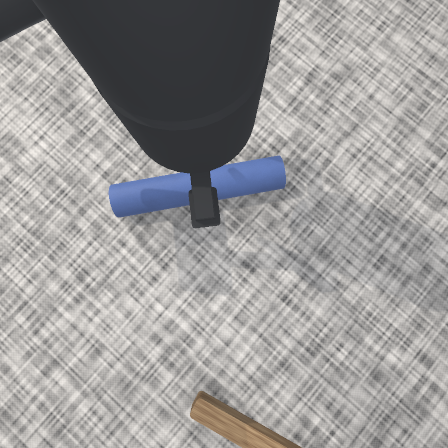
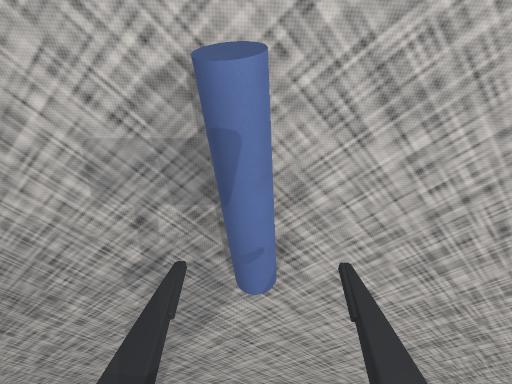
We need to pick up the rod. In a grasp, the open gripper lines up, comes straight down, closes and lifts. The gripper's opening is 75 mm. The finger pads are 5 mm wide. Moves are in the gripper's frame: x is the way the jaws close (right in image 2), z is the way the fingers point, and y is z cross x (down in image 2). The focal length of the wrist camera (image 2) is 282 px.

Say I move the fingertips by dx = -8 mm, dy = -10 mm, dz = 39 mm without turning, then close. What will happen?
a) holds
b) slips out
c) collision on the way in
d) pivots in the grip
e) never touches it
a

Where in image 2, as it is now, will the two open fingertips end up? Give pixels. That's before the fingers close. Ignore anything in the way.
(183, 197) and (312, 197)

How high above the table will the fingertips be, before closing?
18 mm
